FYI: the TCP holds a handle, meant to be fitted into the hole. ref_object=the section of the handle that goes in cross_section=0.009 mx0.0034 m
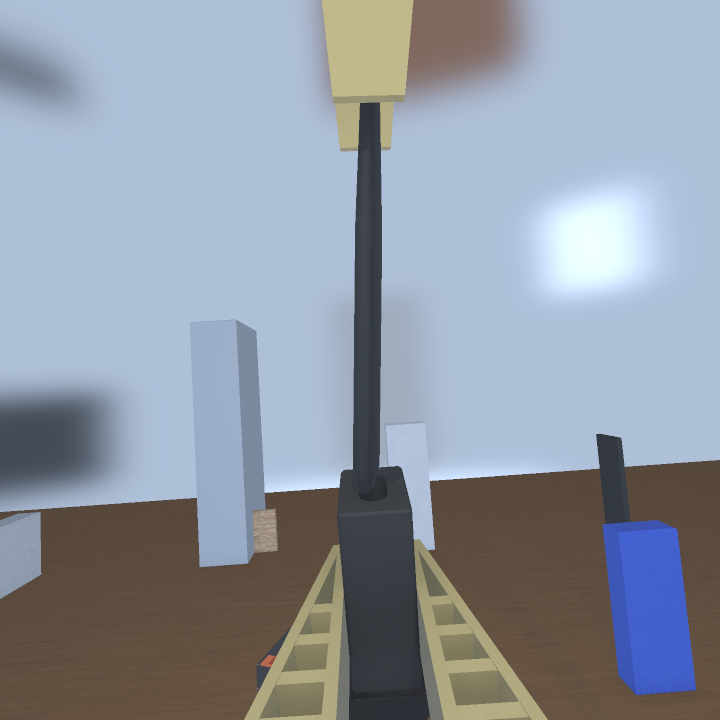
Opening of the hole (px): (372,487)
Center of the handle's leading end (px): (366,488)
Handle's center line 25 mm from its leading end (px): (367,358)
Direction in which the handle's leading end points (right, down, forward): [-0.01, 1.00, 0.03]
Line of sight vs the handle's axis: 71 deg

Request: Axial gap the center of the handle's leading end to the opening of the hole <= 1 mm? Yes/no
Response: Yes
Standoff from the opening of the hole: 0.5 mm
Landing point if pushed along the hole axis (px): (366,491)

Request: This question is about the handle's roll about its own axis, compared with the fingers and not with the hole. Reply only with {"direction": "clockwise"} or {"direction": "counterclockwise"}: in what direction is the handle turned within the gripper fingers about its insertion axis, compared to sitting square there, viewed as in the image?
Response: {"direction": "clockwise"}

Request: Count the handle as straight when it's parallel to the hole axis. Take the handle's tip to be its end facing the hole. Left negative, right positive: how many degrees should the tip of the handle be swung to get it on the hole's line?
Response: 5°

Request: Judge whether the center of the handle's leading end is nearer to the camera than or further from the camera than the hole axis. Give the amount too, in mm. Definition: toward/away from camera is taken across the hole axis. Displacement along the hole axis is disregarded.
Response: 1.5 mm nearer

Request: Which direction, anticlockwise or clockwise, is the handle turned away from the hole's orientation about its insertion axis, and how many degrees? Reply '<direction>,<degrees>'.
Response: clockwise,19

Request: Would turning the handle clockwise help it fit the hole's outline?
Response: No.

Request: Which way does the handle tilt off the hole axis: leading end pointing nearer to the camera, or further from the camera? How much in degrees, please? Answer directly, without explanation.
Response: 7 deg nearer
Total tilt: 9 deg
